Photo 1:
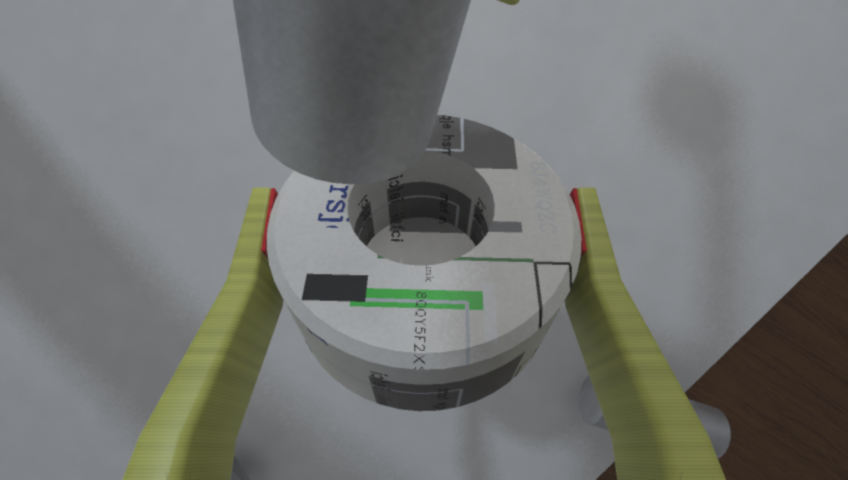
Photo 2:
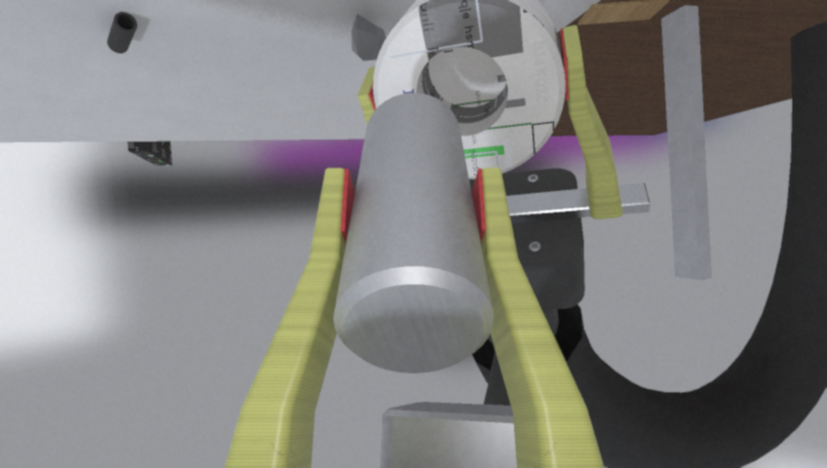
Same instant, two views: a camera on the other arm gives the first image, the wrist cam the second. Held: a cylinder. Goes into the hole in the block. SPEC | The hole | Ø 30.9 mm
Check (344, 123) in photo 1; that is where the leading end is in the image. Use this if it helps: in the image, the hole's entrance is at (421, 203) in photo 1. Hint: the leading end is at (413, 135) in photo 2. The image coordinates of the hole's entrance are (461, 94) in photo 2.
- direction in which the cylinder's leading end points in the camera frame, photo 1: [-0.20, 0.53, 0.83]
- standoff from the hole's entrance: 22.9 mm
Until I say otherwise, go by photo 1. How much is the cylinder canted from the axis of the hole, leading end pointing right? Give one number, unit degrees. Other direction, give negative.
-11
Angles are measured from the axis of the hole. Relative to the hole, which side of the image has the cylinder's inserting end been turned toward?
Left
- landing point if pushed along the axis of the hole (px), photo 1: (359, 209)
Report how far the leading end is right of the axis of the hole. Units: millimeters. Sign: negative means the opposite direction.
-13.0
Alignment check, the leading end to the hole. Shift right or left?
right
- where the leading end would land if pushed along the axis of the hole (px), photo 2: (425, 105)
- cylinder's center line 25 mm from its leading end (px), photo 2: (413, 179)
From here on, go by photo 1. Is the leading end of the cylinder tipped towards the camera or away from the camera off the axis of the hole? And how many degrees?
4° away
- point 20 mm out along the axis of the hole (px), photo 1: (421, 130)
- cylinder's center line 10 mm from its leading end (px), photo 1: (347, 73)
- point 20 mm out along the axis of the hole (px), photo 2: (453, 120)
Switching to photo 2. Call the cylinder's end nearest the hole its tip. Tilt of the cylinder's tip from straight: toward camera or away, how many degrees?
Away, 4°
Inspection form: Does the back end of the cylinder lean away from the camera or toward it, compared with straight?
The back end leans 4° toward the camera.
